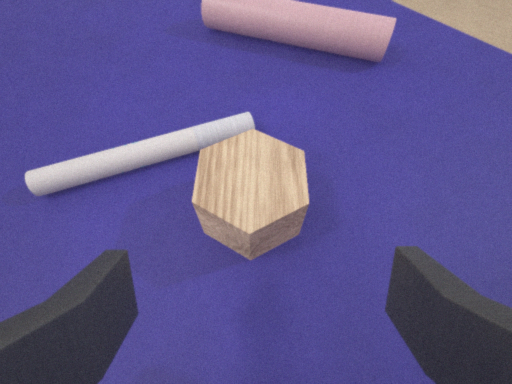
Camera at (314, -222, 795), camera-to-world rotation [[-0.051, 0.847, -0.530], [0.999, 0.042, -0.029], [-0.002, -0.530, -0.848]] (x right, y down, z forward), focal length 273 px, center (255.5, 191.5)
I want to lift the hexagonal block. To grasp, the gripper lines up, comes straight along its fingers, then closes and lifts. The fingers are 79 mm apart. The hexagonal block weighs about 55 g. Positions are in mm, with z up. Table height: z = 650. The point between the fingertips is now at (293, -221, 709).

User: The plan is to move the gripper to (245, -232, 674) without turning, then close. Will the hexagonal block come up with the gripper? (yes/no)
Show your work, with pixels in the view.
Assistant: Open fingertips: (166, 202) and (320, 201)
Their height above the table: 24 mm
Way in: clear.
The fingers overlap it by 25 mm from their tips.
Width at the pads: 53 mm
Once gripped, the pads press on it head-on.
Weight: about 55 g
Center of mass: (251, 193)
The pads can hold that.
Answer: yes
